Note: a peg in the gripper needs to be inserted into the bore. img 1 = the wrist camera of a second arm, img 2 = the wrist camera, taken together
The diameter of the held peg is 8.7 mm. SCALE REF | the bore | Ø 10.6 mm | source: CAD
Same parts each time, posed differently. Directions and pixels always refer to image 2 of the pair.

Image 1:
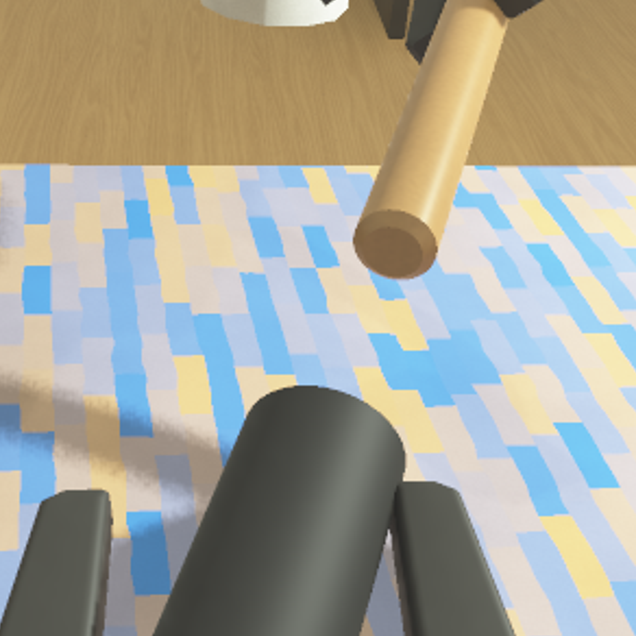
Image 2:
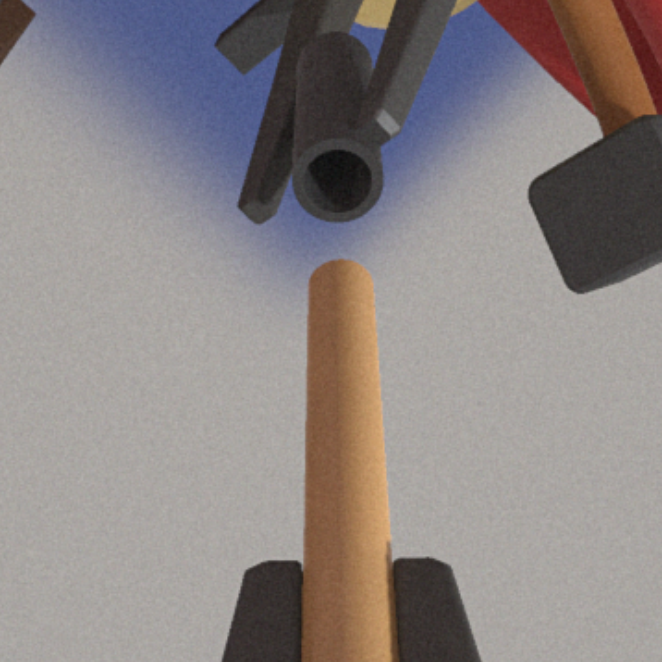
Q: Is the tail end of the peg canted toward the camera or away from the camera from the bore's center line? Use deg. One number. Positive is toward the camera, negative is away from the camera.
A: 0
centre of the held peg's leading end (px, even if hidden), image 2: [340, 282]
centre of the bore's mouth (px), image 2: [337, 181]
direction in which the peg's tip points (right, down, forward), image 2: [0.00, -0.66, 0.75]

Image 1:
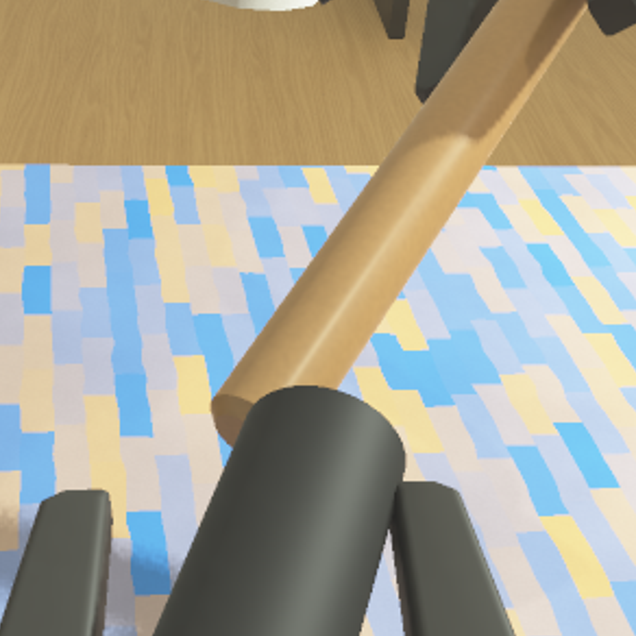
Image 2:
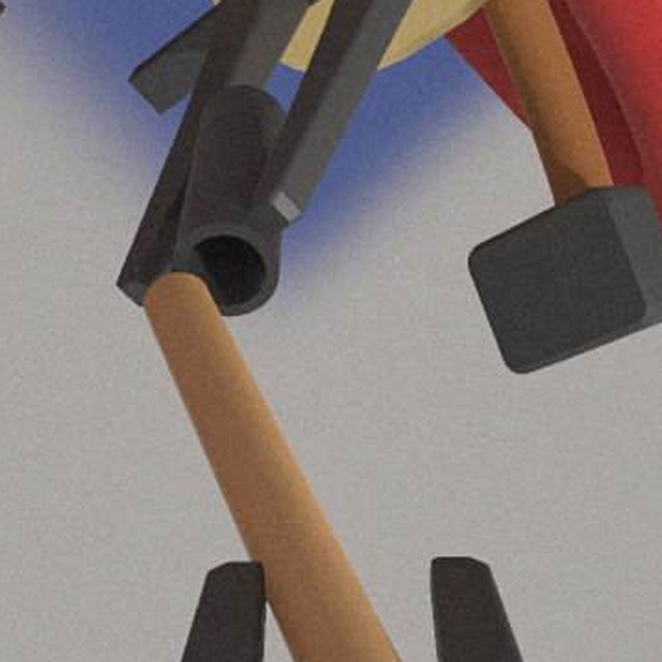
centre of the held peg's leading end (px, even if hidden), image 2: [174, 297]
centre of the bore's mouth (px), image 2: [225, 271]
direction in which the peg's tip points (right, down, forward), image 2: [-0.34, -0.62, 0.71]

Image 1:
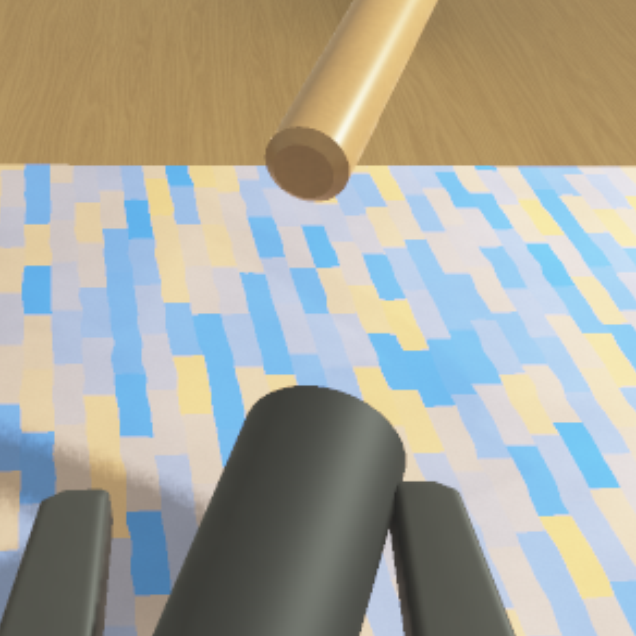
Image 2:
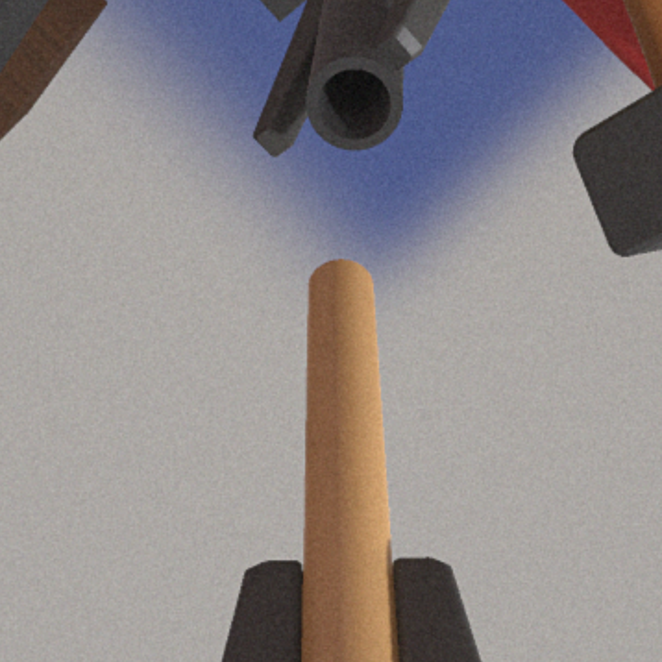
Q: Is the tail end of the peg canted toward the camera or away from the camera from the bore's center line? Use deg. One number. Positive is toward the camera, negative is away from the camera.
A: 0
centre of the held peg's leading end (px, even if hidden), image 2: [340, 282]
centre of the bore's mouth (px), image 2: [354, 105]
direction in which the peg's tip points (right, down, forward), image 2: [0.00, -0.66, 0.75]

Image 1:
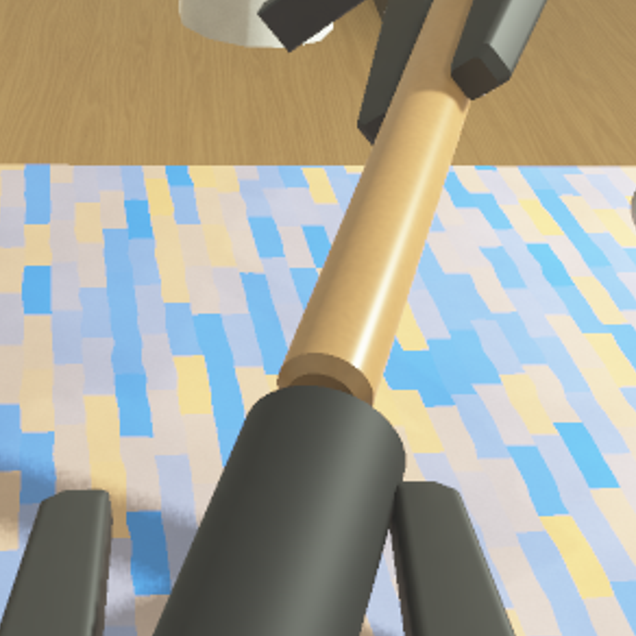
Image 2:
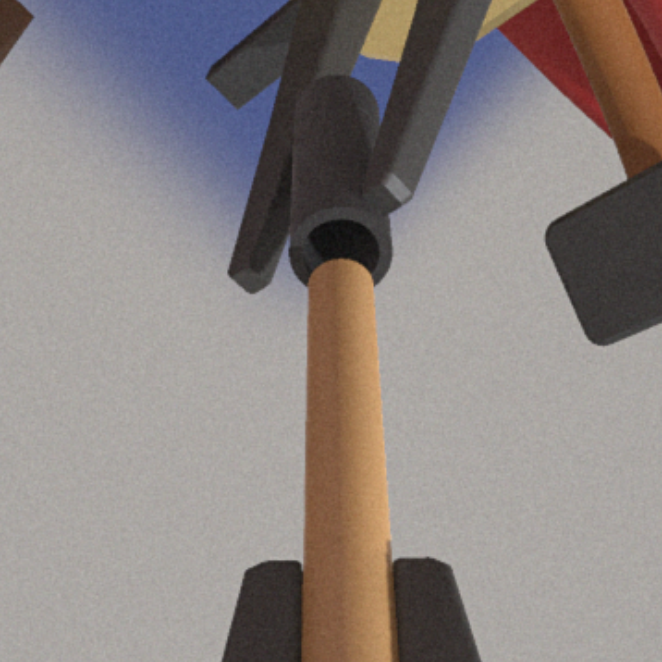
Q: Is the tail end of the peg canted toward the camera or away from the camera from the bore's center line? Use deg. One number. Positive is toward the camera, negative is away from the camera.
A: 0
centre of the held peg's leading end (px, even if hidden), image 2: [340, 282]
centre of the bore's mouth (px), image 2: [340, 254]
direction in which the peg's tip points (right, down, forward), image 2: [0.00, -0.66, 0.75]

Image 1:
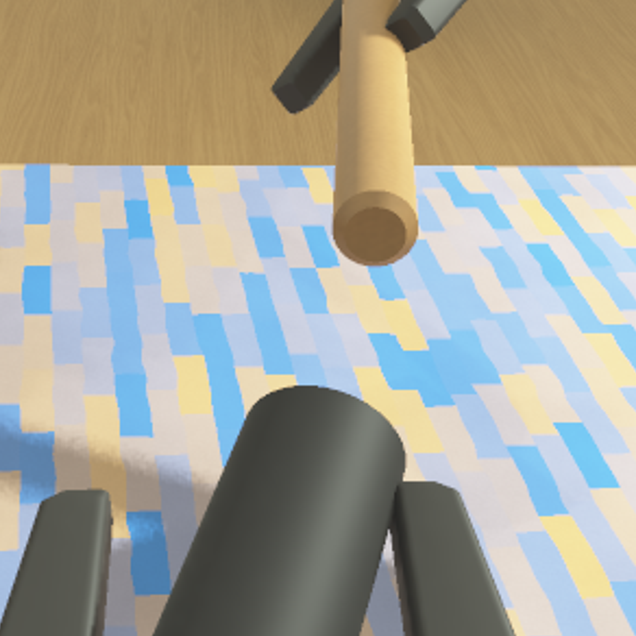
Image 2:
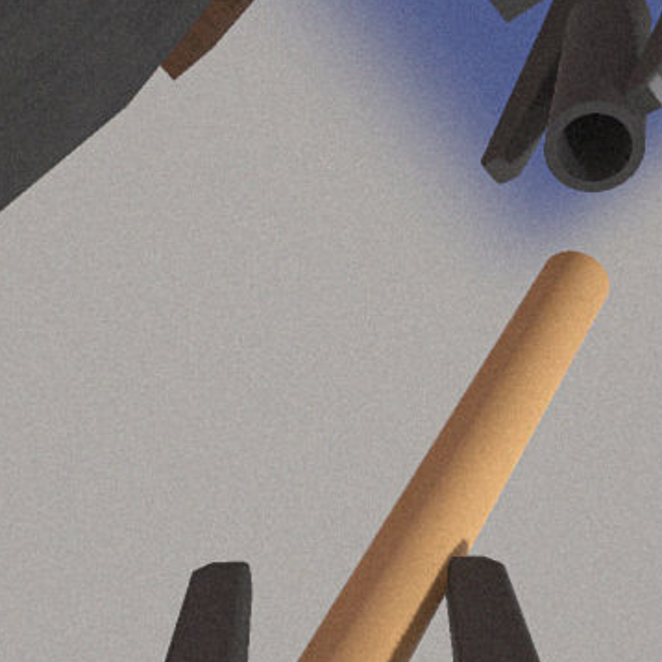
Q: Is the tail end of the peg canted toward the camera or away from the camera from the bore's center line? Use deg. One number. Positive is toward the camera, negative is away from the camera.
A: -2
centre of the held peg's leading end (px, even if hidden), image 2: [578, 275]
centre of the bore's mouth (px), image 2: [593, 148]
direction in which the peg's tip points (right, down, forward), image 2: [0.47, -0.65, 0.60]
